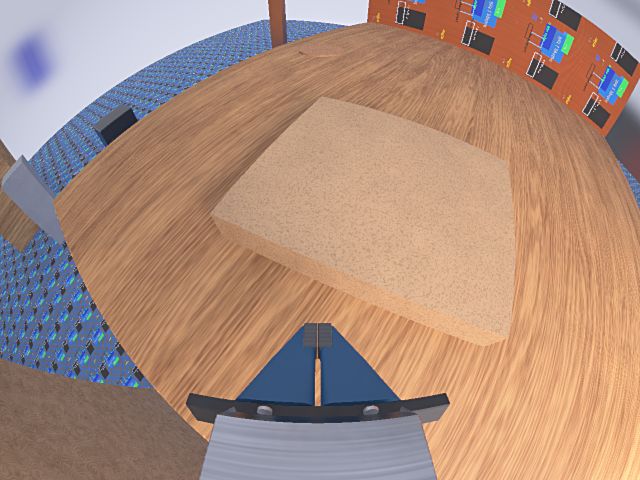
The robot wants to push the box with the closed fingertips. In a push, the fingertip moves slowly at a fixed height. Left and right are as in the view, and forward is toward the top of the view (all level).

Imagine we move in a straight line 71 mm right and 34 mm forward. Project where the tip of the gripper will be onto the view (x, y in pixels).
(439, 265)

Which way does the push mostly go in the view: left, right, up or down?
right

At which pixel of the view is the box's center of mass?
(392, 188)

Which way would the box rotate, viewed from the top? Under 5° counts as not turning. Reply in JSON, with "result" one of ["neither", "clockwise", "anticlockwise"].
{"result": "anticlockwise"}

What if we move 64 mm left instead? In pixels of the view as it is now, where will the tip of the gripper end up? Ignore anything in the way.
(196, 322)
